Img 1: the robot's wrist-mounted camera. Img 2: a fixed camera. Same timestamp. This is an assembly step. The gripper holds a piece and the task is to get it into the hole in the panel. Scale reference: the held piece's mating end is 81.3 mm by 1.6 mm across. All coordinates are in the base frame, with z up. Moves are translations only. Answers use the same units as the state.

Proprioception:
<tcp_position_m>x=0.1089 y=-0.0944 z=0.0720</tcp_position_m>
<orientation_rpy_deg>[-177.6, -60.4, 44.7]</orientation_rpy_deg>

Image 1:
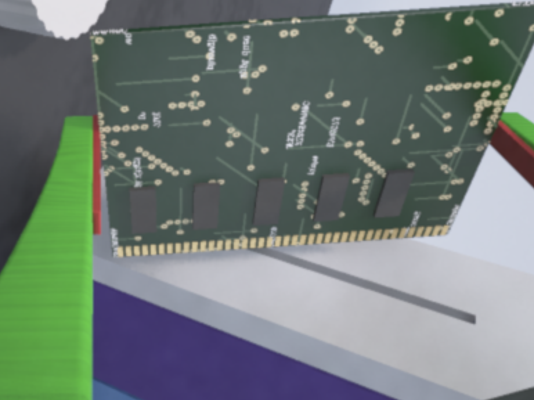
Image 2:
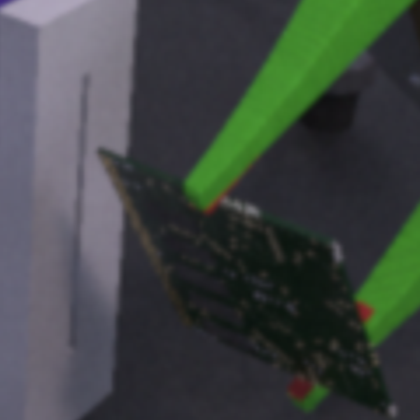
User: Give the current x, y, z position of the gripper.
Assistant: x=0.1089 y=-0.0944 z=0.0720
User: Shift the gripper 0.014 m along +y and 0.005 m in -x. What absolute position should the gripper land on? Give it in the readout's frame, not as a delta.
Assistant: x=0.1039 y=-0.0804 z=0.0720
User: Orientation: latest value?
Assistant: [-177.6, -60.4, 44.7]
